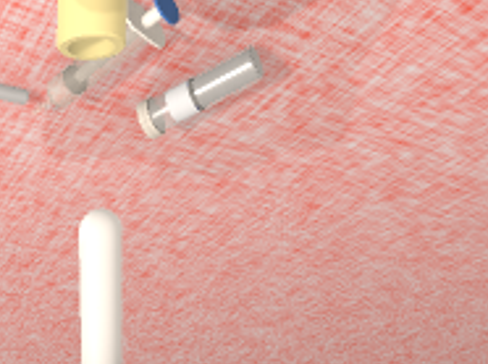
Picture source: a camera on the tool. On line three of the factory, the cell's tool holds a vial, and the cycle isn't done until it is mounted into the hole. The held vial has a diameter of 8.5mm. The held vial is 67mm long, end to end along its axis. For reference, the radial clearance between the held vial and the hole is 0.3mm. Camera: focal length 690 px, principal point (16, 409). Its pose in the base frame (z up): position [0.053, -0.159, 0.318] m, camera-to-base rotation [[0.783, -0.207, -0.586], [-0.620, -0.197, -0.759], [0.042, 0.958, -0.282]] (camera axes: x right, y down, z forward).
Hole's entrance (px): (91, 47)
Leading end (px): (100, 209)
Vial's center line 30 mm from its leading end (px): (101, 352)
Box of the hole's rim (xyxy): [67, 38, 115, 57]
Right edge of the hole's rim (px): (115, 46)
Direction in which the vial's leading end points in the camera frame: [-0.06, -0.89, -0.46]
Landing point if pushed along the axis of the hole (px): (102, 47)

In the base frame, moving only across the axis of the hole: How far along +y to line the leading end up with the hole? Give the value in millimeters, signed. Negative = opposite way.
1

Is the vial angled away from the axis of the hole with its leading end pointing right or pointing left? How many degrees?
Left, 1°

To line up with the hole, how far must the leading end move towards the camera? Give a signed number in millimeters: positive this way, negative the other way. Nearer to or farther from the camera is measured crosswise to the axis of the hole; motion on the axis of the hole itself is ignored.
0

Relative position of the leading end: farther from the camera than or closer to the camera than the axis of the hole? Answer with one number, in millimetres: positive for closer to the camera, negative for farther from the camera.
0

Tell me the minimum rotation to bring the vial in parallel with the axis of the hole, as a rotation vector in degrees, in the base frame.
[-18, 10, -2]

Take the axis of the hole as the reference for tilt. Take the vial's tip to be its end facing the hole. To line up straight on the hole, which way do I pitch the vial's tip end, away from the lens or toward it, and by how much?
Away from the lens, 20°

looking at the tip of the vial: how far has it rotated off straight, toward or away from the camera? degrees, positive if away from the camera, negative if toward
-20°

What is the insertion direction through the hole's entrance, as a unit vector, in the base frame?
[0.28, 0.29, -0.91]
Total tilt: 20°
